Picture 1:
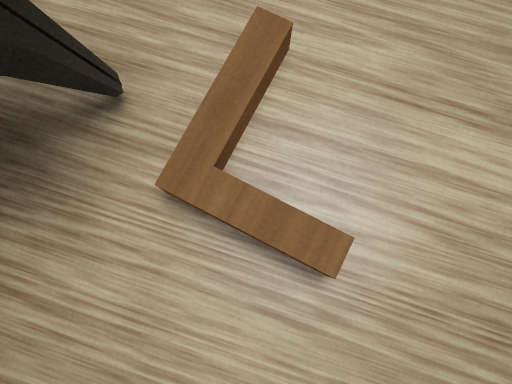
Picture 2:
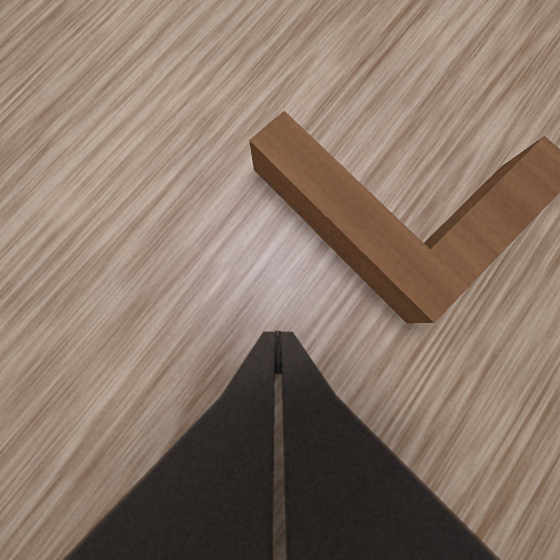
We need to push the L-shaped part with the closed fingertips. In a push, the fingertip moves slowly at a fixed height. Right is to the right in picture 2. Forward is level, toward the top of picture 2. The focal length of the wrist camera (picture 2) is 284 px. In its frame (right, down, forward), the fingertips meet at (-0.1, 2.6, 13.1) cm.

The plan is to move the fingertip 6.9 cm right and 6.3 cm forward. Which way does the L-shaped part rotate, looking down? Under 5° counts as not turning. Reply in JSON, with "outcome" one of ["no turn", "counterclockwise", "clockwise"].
{"outcome": "no turn"}
